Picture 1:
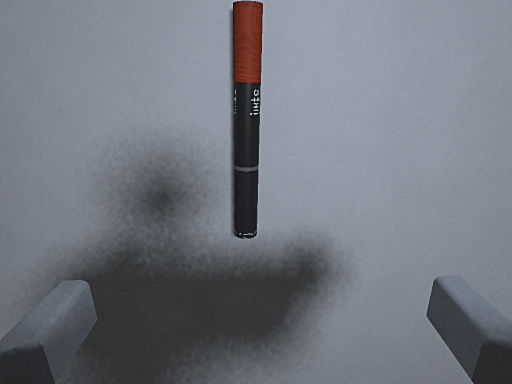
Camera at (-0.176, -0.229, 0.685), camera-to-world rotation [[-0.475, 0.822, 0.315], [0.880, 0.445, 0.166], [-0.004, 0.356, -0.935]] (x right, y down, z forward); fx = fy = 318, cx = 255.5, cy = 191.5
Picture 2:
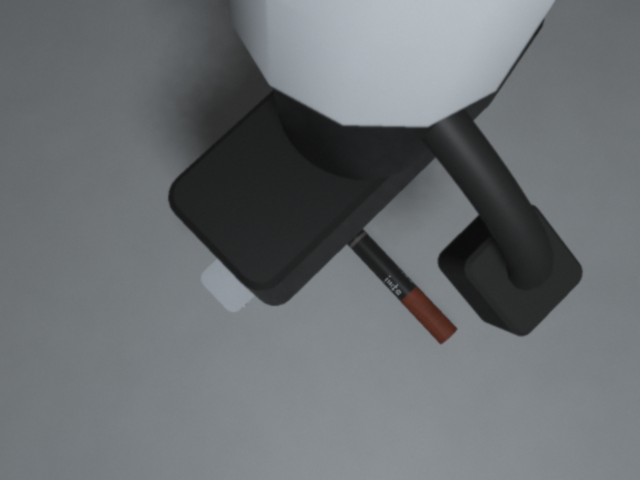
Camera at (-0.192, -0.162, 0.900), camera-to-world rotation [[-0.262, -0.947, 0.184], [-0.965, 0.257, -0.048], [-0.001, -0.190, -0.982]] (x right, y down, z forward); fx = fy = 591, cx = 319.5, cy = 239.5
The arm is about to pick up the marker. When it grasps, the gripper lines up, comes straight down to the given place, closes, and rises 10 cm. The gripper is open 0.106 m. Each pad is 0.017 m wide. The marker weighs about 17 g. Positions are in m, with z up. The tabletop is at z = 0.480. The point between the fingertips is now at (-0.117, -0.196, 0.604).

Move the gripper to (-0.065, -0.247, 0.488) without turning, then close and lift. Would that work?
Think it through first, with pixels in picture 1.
Open fingertips: (79, 210) and (234, 208)
Their height above the table: 0.008 m
Way in: a finger hits the marker at (245, 201).
Answer: No
